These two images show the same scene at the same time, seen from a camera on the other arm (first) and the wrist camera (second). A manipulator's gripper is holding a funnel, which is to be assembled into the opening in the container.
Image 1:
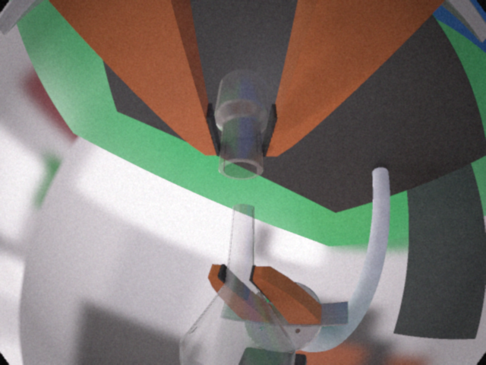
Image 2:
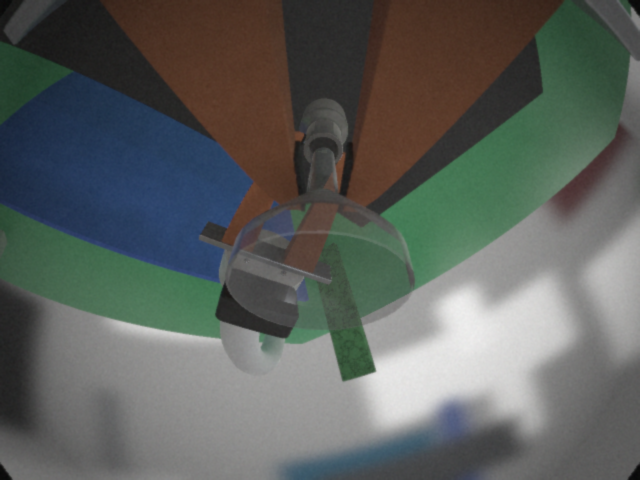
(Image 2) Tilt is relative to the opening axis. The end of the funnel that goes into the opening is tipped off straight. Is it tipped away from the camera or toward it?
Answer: toward
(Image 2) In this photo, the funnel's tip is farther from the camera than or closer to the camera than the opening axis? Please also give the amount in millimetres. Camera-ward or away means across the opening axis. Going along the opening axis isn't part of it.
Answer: 5.3 mm closer
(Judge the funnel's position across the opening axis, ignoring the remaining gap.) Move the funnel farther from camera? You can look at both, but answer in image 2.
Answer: Yes
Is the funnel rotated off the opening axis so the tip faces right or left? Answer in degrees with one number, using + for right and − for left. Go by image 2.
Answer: 0
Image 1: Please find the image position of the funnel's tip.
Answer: (243, 207)
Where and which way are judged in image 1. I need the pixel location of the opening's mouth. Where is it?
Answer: (240, 170)
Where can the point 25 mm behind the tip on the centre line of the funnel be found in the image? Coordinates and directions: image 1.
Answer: (241, 253)
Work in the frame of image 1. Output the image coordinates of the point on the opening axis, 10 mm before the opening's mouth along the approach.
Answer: (240, 187)
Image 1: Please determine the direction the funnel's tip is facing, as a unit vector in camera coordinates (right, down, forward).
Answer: [0.04, -0.89, 0.45]
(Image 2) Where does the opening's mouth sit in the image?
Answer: (323, 151)
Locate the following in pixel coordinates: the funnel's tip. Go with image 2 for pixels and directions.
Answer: (323, 156)
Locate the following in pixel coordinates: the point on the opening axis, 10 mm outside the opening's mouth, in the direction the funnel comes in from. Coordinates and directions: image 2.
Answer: (322, 157)
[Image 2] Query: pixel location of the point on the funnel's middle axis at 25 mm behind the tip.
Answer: (322, 182)
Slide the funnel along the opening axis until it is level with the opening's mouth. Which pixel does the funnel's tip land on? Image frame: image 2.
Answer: (323, 143)
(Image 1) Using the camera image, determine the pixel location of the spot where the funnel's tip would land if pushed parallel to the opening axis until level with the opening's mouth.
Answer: (244, 174)
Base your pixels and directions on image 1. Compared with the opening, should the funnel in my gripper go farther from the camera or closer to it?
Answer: It should go closer to the camera.
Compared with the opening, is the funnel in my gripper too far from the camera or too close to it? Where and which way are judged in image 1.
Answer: It's too far from the camera.
